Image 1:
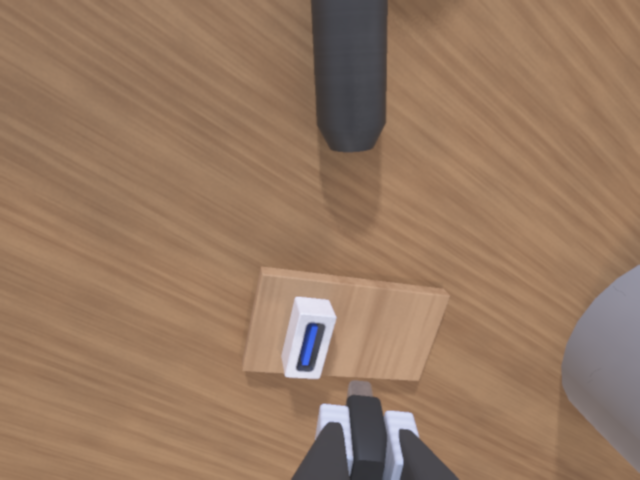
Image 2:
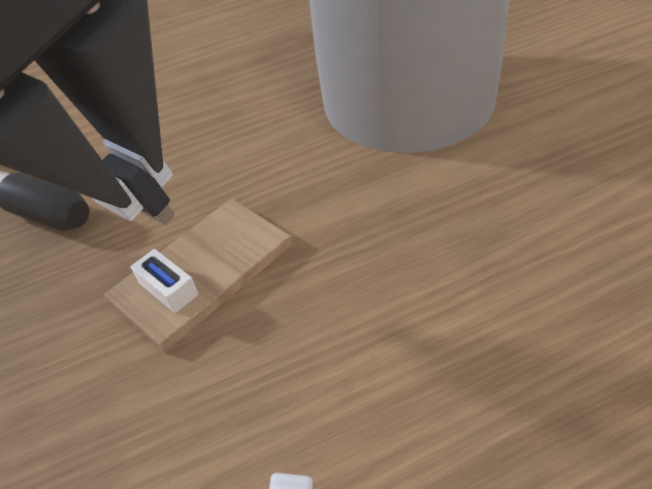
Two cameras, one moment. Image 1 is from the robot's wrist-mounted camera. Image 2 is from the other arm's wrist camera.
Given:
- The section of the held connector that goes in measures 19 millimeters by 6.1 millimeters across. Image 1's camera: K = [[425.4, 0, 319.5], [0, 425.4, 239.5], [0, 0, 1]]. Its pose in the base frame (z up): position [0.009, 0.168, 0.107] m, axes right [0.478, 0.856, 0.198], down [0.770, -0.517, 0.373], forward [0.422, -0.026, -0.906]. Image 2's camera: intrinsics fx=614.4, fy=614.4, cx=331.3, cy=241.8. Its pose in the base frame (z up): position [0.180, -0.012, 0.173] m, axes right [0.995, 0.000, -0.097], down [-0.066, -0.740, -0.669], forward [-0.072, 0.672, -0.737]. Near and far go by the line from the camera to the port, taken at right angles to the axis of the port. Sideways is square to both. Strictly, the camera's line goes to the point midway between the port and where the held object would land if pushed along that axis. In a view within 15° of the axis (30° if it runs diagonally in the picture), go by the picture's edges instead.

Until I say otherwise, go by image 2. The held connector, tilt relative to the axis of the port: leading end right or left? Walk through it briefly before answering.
Leading end at (154, 210)
20 mm back along its center line: (126, 177)
If it were straight, that would be at (136, 170)
The difference has a component of 11.7 px left
At about 2.99 px/mm, that's 11.7 / 2.99 = 3.9 mm
Its tail end leans asin(3.9 / 20) = 11° that way, so its leading end points right
Final answer: Right
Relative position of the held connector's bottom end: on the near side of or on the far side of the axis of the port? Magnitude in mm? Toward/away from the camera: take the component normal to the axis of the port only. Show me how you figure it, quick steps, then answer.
Image 2: leading end at (154, 210), port at (160, 271)
Image 1: leading end at (355, 408), port at (310, 347)
Let g be the gap along the axis, d the offset away from image 2's camera, and s the offset to the right in image 2
s ≈ 7.3 mm
In image 2 it looks 21.4 mm out along the axis: 0.7 g + 0.71 d - 0.01 s = 21.4
In image 1 it looks 19.4 mm out along the axis: 0.61 g - 0.55 d + 0.57 s = 19.4
Solving: g = 27.7 mm, d = 3.0 mm
Final answer: Far side, 3.0 mm
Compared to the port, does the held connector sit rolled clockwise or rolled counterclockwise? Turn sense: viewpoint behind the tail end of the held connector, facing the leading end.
Counterclockwise
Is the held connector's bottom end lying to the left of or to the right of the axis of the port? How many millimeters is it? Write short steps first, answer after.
Leading end at (154, 210), port at (160, 271)
Gap along the axis ≈ 27.7 mm
Pushed straight in, it lands at (175, 259)
Its miss has a component of 18.7 px right
Scale that way ≈ 2.58 px/mm
Offset = 18.7 / 2.58 = 7.2 mm
Final answer: Right, 7.2 mm
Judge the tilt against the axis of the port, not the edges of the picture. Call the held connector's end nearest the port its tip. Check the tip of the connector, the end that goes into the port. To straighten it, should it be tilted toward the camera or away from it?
Toward the camera
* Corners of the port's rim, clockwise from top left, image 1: (307, 321), (326, 323), (313, 372), (294, 371)
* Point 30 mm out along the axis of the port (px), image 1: (330, 415)
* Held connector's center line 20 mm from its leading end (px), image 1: (362, 469)
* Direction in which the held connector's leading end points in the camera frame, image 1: [0.00, -0.33, 0.94]
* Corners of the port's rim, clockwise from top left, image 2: (139, 265), (152, 255), (181, 278), (168, 288)
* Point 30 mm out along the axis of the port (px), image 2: (135, 219)
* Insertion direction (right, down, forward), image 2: [0.10, 0.67, 0.74]
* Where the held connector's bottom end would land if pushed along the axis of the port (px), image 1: (333, 348)
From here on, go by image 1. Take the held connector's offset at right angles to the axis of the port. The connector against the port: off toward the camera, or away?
away
